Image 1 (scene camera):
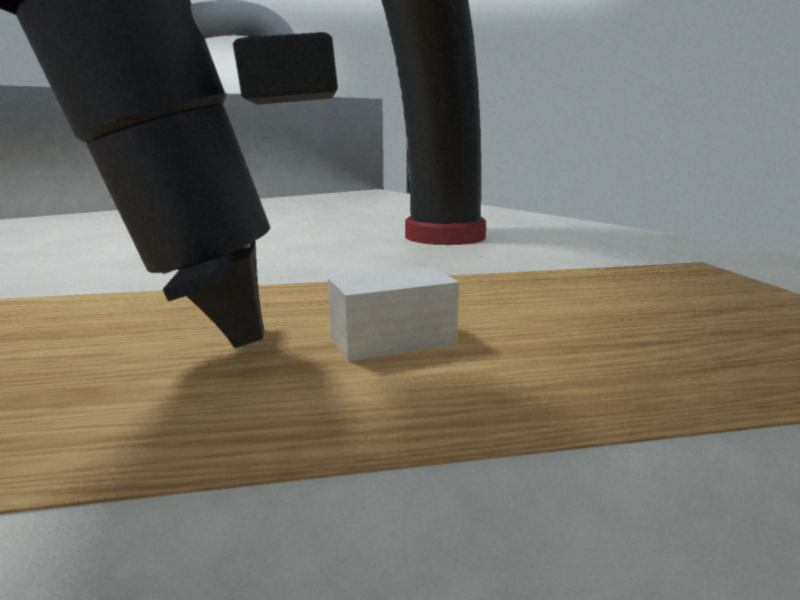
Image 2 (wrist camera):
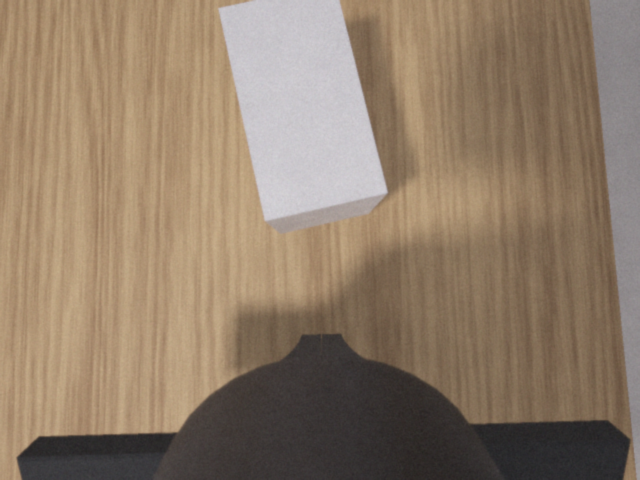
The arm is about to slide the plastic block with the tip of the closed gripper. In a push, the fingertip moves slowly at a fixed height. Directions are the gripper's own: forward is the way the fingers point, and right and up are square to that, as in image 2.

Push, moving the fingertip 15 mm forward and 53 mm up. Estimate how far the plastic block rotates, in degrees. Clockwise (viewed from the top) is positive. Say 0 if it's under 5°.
0
